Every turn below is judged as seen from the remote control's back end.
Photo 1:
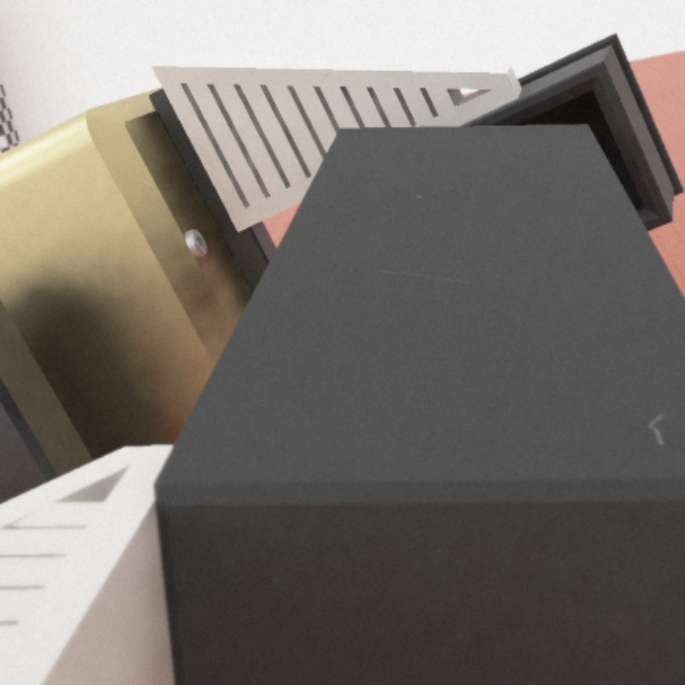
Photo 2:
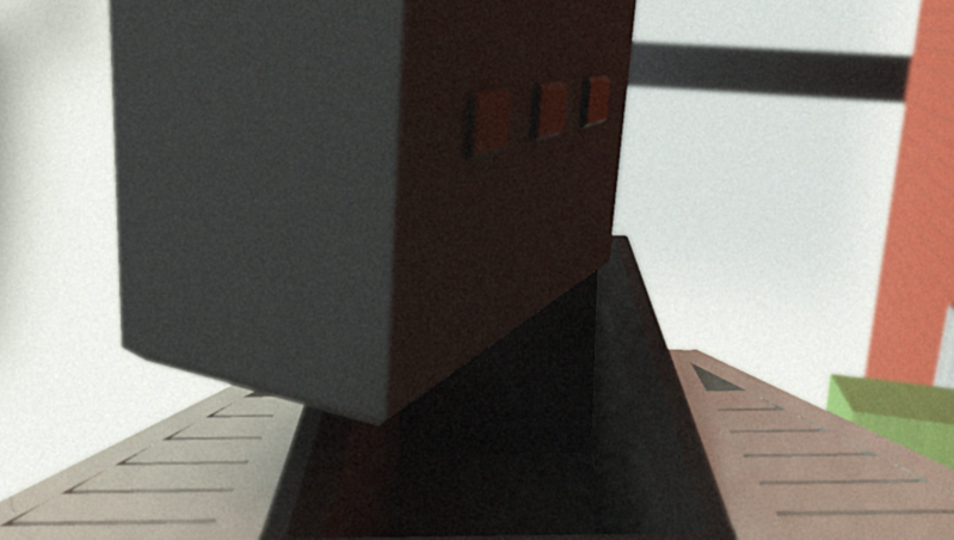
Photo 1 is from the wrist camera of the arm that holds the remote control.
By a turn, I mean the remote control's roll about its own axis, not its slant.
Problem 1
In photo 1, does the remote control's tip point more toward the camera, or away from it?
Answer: Away
